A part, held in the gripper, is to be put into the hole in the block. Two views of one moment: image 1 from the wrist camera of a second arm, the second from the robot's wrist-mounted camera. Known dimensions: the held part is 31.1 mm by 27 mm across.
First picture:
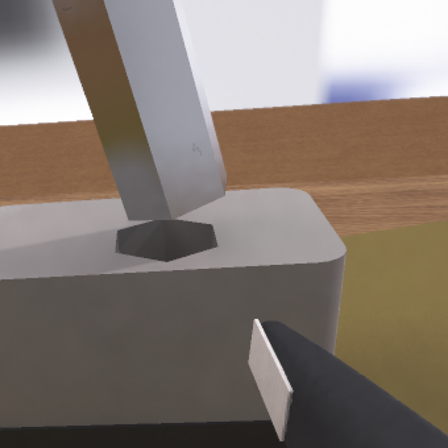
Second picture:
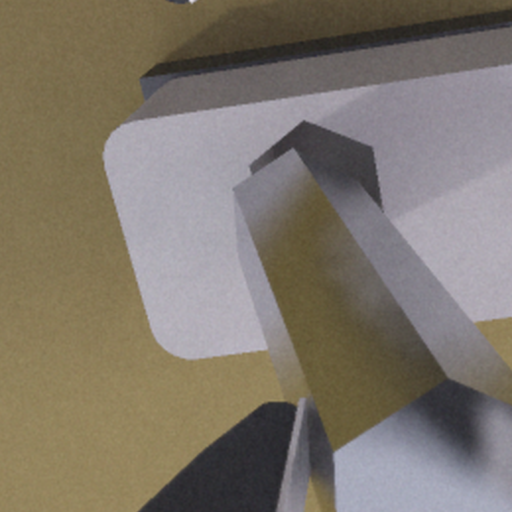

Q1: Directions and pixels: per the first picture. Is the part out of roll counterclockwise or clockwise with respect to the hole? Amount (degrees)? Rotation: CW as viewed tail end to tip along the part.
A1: 8.3 degrees clockwise
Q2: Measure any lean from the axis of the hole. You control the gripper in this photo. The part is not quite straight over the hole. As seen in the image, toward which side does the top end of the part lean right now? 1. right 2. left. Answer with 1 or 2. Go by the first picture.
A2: 2
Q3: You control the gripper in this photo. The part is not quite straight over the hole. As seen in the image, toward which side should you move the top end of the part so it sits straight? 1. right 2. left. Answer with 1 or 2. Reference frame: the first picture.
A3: 1
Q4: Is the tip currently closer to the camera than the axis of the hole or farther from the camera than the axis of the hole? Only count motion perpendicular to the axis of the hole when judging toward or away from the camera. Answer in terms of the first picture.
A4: Farther
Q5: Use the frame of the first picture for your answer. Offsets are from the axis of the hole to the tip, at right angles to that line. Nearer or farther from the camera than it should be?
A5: farther
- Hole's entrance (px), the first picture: [165, 238]
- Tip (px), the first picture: [178, 198]
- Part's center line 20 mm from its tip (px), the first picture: [157, 129]
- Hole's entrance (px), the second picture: [317, 191]
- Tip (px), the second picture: [297, 218]
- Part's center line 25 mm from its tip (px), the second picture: [316, 253]
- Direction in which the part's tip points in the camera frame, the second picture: [-0.25, -0.42, 0.87]
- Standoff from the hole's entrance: 11 mm
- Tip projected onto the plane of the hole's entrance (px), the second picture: [301, 203]
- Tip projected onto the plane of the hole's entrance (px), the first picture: [179, 234]
